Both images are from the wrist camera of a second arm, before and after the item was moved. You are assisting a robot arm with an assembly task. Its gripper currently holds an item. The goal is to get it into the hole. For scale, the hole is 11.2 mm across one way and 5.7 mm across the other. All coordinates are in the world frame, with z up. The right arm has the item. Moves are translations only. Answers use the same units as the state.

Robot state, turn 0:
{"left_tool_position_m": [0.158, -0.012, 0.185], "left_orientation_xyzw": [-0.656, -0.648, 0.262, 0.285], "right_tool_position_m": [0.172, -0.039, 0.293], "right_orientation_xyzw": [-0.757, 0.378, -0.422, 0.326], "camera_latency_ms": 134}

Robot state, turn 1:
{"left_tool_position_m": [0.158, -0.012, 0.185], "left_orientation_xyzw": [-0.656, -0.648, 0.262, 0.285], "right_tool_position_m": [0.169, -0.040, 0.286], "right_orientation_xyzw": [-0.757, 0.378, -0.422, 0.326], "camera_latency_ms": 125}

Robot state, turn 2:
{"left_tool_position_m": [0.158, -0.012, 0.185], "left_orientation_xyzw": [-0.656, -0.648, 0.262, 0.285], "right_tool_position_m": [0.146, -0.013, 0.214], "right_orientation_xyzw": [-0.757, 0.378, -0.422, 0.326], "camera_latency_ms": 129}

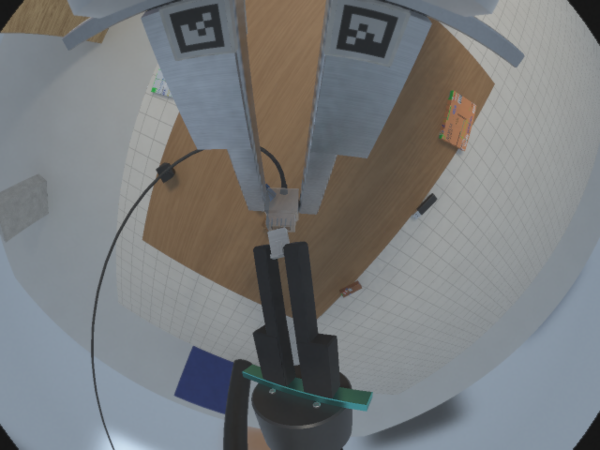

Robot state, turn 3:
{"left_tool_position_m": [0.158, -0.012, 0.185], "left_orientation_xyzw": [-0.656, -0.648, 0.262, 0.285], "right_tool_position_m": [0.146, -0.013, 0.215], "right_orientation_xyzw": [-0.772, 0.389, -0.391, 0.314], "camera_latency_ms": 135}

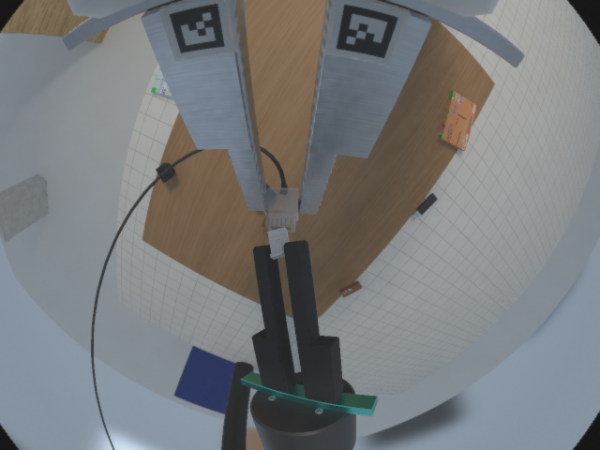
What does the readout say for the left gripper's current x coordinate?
0.158 m
